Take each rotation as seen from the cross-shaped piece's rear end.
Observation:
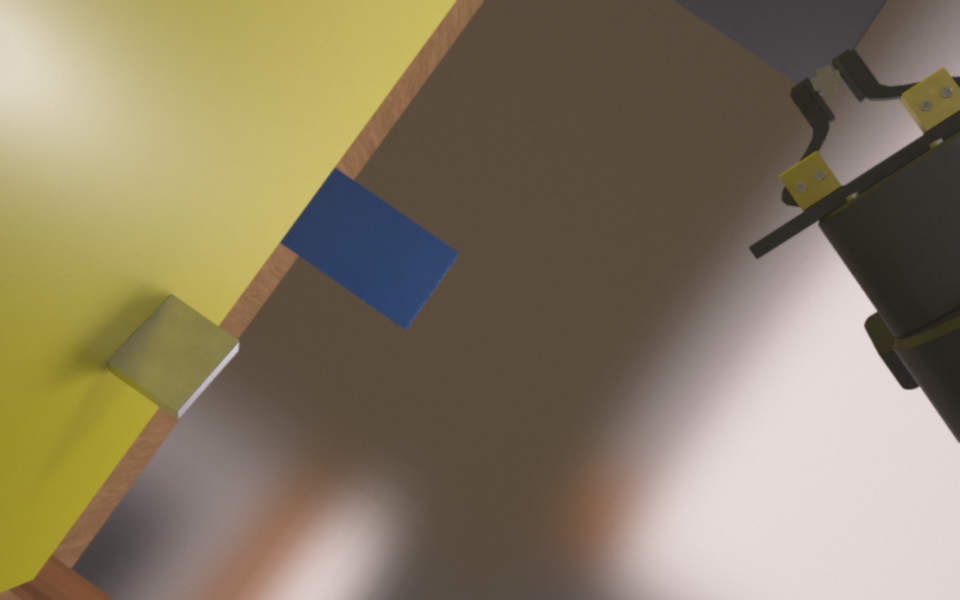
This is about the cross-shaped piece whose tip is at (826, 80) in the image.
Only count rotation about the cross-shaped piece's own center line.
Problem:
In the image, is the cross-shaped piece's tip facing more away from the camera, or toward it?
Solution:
toward
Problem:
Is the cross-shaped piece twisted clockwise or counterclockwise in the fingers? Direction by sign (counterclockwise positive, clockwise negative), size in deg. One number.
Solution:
17
